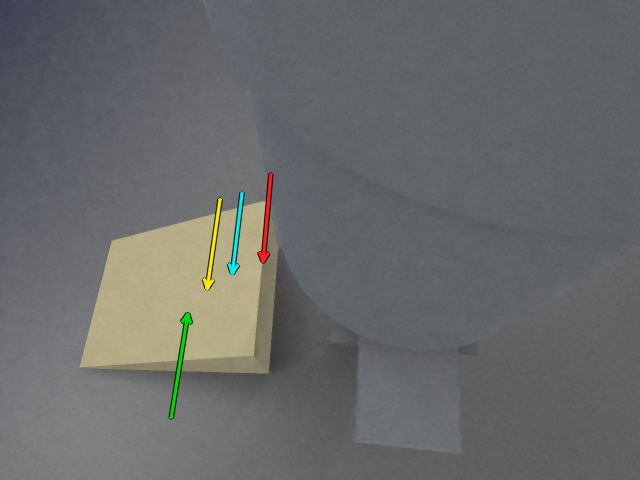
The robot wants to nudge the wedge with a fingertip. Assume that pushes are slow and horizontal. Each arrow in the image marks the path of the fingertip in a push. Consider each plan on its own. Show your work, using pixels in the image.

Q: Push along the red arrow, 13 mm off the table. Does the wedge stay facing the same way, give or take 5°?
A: Center of mass: (203, 294)
Path: (270, 174) to (263, 261)
Looking along the push, its line passes 24 mm left of the center of mass.
Pushing on the left turns it clockwise.
Answer: No

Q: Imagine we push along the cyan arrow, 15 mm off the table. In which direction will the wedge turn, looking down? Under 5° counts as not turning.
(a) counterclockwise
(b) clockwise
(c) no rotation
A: Center of mass: (203, 294)
Path: (242, 193) to (232, 272)
Looking along the push, its line passes 11 mm left of the center of mass.
Pushing on the left turns it clockwise.
Answer: b
